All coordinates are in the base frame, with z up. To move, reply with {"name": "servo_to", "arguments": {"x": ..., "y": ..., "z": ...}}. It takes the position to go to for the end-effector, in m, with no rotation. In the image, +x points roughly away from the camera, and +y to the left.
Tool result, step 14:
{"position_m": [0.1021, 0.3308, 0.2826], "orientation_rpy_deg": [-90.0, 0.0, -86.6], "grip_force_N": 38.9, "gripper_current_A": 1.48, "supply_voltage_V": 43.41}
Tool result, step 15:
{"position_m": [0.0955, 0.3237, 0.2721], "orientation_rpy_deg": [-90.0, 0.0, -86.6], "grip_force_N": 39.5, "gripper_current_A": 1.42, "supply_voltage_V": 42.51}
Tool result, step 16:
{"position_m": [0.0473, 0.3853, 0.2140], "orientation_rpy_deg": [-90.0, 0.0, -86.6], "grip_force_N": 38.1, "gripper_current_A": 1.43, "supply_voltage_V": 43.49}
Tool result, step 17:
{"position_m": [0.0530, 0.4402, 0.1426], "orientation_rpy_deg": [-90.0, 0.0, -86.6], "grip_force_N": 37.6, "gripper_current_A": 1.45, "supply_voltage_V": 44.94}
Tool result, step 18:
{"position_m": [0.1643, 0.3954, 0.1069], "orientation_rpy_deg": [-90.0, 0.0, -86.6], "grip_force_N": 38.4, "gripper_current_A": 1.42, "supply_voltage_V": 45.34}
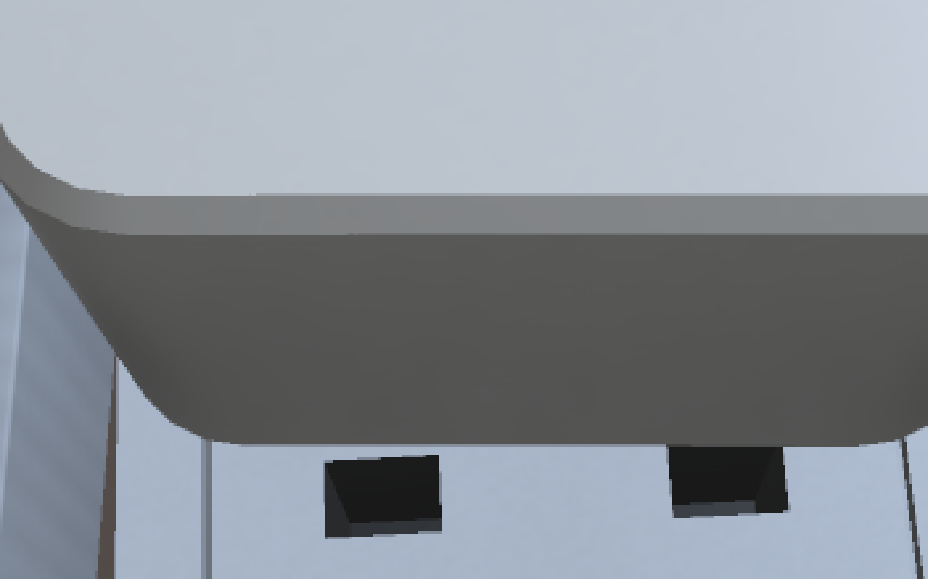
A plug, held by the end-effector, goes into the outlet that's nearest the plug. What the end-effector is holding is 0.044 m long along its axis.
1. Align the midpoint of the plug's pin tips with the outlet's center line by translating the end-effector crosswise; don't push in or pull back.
{"name": "servo_to", "arguments": {"x": 0.1639, "y": 0.3951, "z": 0.1069}}

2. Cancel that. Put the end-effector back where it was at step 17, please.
{"name": "servo_to", "arguments": {"x": 0.0530, "y": 0.4402, "z": 0.1426}}

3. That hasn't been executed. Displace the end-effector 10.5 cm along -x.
{"name": "servo_to", "arguments": {"x": 0.0593, "y": 0.3954, "z": 0.1069}}
